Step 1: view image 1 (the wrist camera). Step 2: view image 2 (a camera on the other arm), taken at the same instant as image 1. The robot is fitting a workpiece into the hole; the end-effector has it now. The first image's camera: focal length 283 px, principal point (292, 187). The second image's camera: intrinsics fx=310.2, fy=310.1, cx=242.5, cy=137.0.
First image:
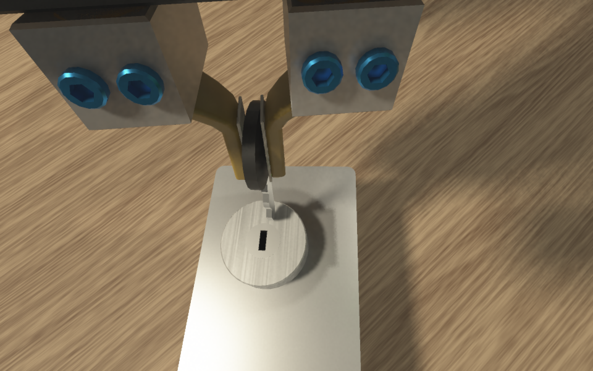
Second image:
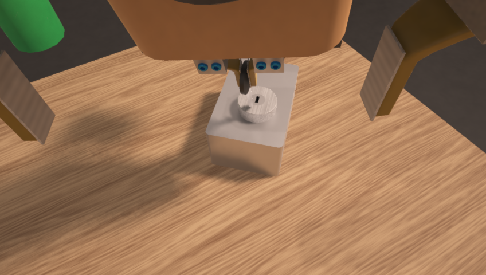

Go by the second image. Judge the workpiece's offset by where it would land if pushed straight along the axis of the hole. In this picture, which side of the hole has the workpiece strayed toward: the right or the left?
It has strayed toward the left.
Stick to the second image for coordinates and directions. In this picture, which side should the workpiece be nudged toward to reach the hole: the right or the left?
It should be nudged toward the right.
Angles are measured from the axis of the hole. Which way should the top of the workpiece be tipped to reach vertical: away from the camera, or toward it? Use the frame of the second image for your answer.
away
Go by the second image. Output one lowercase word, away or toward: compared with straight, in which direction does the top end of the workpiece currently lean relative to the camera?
toward
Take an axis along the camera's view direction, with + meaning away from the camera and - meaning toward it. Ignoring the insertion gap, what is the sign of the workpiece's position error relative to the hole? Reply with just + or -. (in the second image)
-
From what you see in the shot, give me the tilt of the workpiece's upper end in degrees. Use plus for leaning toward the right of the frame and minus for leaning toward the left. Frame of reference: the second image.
-6°
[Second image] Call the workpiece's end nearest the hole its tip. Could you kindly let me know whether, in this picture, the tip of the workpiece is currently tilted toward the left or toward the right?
The tip is tilted toward the right.
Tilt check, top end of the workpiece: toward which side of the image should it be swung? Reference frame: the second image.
Right
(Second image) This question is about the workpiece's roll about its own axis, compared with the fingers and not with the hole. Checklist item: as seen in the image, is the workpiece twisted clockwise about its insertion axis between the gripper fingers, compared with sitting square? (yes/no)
Yes
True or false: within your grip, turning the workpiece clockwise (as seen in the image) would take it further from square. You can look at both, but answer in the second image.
True
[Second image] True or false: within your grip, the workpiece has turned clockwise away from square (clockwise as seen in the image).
True
